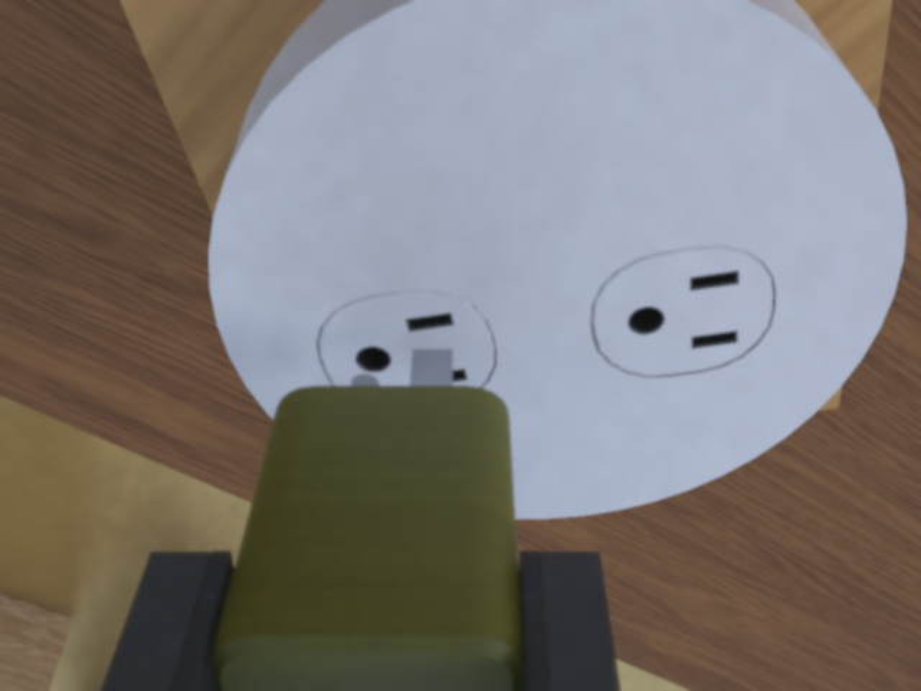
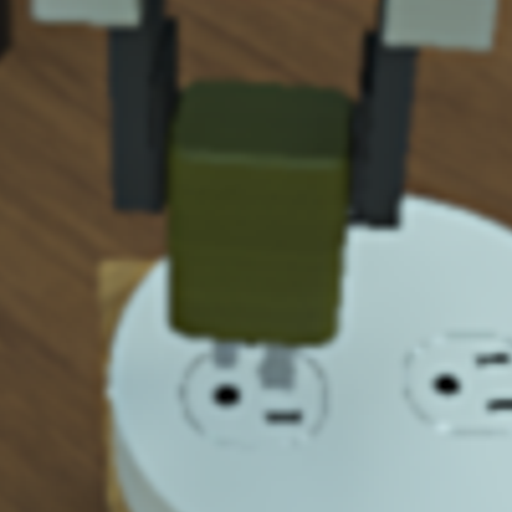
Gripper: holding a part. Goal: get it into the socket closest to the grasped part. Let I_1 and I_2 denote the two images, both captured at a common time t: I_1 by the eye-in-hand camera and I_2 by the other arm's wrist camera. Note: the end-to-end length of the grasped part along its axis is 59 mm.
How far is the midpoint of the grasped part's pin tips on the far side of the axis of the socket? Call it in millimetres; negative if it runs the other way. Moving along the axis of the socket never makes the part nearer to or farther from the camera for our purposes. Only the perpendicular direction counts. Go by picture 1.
-0.9
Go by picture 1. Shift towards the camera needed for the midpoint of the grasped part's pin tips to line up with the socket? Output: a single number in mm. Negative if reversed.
-0.9
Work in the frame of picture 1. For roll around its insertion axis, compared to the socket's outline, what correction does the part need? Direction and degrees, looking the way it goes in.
Counterclockwise 10°
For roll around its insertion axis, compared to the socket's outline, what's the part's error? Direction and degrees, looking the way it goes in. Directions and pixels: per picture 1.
Clockwise 10°
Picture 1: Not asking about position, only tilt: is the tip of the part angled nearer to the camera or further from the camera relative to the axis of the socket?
Further
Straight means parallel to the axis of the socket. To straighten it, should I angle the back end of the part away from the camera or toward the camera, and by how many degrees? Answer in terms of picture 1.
Away from the camera, 6 degrees
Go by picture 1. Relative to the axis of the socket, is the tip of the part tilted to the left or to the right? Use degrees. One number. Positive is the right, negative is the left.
1
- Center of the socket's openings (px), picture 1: (407, 354)
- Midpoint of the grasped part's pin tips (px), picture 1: (401, 383)
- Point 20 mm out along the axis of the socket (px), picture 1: (403, 444)
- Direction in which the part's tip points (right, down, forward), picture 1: [0.00, -0.58, 0.81]
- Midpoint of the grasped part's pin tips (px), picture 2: (254, 365)
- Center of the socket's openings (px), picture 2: (255, 394)
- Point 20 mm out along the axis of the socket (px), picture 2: (258, 327)
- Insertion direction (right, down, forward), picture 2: [-0.06, 0.69, 0.72]
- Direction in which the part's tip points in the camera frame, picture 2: [-0.05, 0.77, 0.64]
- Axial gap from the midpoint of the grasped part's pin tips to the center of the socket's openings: 7.8 mm
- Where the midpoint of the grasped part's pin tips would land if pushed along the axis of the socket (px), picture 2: (252, 390)
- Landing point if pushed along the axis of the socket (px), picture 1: (403, 350)
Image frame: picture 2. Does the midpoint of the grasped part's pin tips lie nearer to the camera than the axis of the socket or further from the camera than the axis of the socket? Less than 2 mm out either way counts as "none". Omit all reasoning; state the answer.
none
